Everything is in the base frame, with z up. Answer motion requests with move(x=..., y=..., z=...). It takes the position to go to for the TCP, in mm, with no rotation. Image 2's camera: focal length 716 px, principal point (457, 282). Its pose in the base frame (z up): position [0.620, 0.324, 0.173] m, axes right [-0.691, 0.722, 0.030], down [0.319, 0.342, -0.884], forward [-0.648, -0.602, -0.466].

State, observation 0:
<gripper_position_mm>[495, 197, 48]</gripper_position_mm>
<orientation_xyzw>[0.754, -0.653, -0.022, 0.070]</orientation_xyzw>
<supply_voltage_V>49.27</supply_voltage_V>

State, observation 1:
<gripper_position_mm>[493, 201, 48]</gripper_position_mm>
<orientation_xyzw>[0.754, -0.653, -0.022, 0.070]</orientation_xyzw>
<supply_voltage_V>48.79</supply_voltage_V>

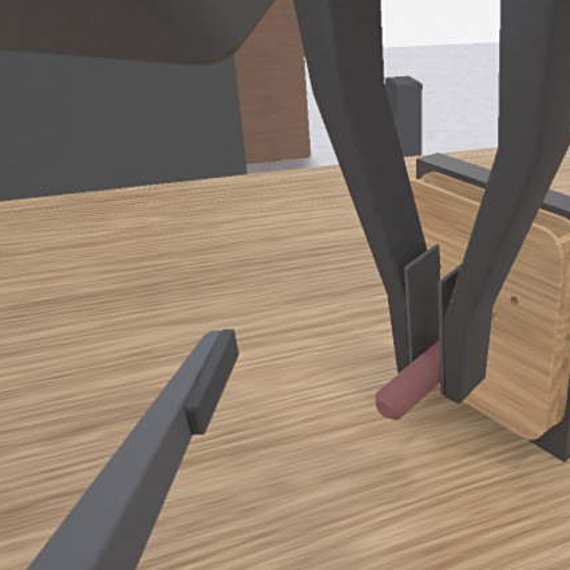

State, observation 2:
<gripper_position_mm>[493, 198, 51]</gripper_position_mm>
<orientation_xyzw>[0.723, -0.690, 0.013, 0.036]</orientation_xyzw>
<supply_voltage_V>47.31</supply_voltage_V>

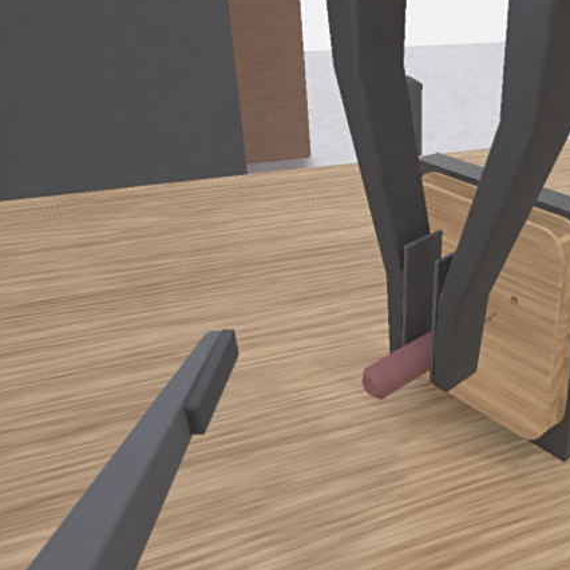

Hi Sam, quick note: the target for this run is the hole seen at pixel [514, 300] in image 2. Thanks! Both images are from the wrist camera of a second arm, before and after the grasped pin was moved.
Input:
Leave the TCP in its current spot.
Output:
move(x=493, y=198, z=51)

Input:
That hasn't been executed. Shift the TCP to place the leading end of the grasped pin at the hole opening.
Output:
move(x=491, y=203, z=56)
